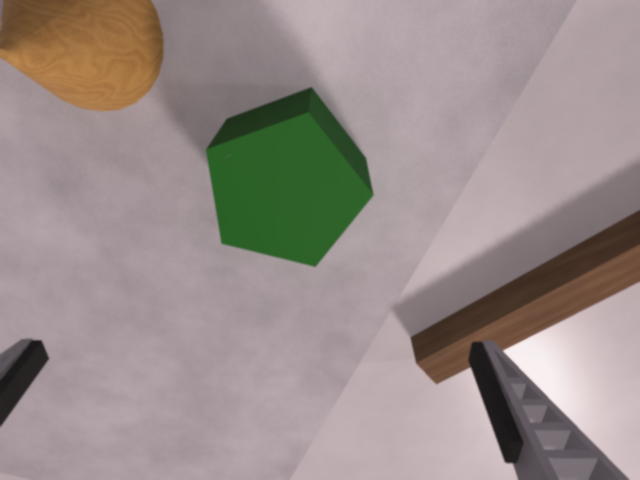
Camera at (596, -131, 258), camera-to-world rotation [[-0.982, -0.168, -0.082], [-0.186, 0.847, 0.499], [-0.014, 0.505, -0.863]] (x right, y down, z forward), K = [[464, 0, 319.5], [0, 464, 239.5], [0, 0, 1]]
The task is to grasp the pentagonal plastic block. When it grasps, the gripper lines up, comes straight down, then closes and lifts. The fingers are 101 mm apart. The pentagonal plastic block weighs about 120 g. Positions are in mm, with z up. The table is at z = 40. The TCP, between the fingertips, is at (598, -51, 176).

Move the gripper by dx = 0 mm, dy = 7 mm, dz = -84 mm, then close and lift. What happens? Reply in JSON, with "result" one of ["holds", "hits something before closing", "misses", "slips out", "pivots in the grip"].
{"result": "misses"}

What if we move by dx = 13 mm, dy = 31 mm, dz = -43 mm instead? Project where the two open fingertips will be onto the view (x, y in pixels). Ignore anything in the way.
(81, 321) and (369, 322)

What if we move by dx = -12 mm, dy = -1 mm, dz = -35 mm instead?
(146, 272) and (478, 273)

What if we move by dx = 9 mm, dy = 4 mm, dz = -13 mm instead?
(41, 320) and (419, 321)
